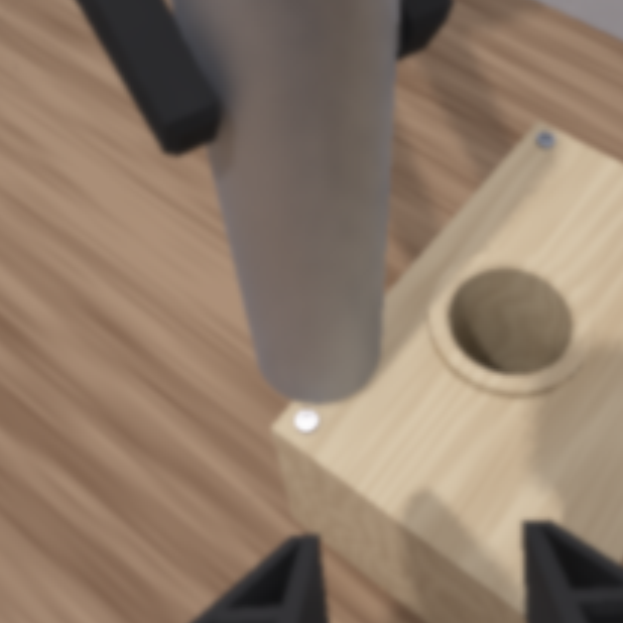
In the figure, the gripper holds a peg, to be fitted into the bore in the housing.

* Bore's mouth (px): [511, 317]
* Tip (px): [318, 347]
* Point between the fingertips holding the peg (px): [313, 88]
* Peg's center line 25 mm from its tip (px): [313, 285]
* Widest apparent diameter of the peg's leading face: 125 px
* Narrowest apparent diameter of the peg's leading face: 110 px
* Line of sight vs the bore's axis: 31.9°
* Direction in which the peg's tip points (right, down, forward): [0.00, 0.51, 0.86]
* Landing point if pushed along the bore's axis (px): [318, 349]
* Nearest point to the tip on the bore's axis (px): [511, 314]
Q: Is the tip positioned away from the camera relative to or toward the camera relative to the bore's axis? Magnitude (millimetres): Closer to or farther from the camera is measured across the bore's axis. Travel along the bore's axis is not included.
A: 14 mm toward
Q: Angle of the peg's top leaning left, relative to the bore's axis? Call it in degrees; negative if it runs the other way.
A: 0.0
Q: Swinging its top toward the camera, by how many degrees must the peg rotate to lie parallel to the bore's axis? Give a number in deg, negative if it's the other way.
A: 0.0
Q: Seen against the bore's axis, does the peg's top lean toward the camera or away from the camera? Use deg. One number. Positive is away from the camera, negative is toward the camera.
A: 0.0
